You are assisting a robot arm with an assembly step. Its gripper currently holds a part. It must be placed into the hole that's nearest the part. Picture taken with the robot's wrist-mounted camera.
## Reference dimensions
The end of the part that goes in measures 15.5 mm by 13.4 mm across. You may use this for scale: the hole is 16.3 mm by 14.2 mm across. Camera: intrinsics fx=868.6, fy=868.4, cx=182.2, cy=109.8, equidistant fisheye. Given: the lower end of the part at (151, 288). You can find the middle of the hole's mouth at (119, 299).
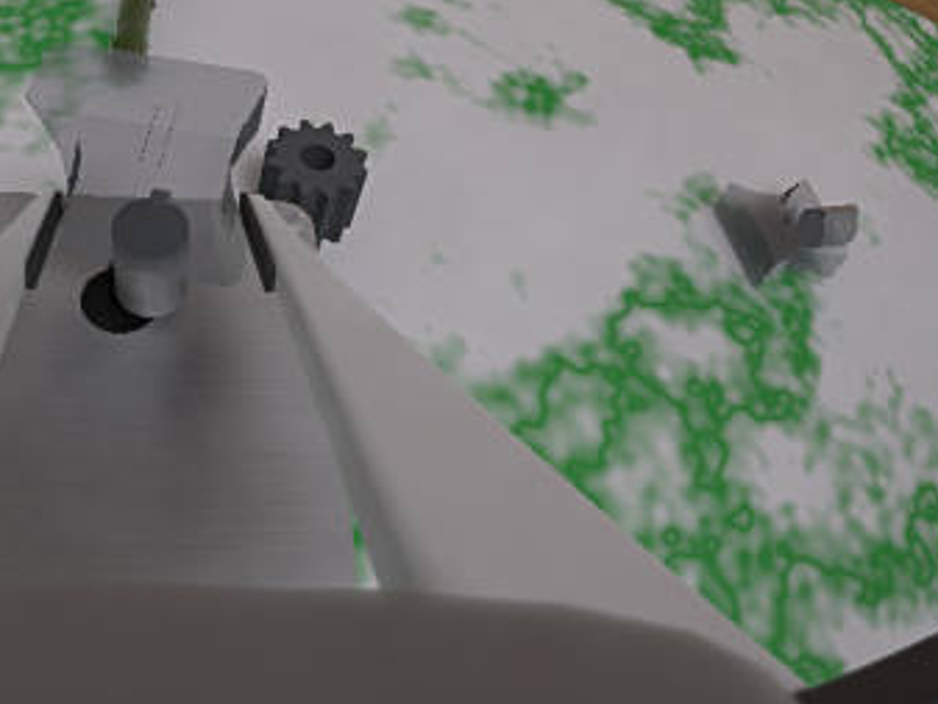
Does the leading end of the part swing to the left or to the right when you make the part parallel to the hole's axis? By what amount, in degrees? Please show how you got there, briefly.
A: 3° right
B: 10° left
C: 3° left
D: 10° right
Leading end at (151, 288)
50 mm back along its center line: (147, 95)
If it were straight, that would be at (165, 95)
The difference has a component of 17.7 px to the left
At about 6.92 px/mm, that's 17.7 / 6.92 = 2.6 mm
Its upper end leans asin(2.6 / 50) = 3° that way, so its leading end points to the right
=> C

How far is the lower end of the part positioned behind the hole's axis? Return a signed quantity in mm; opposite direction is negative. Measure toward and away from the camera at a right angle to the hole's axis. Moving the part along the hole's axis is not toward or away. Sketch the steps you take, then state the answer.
Leading end at (151, 288), hole at (119, 299)
Gap along the axis ≈ 2.4 mm
Pushed straight in, it lands at (151, 295)
Its miss has a component of 5.4 px away from the viewer
Scale that way ≈ 4.39 px/mm
Offset = 5.4 / 4.39 = 1.2 mm
=> 1.2

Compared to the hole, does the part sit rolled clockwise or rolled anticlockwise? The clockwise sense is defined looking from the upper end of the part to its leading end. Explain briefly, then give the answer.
Across its leading end, its midline runs from (119, 282) to (184, 295)
Matched to the hole, that would run from (118, 288) to (185, 288)
So it's rolled about 13° clockwise
=> clockwise
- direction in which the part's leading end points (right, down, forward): [-0.02, 0.71, 0.70]
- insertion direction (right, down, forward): [-0.07, 0.71, 0.70]
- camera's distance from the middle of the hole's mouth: 16.5 cm
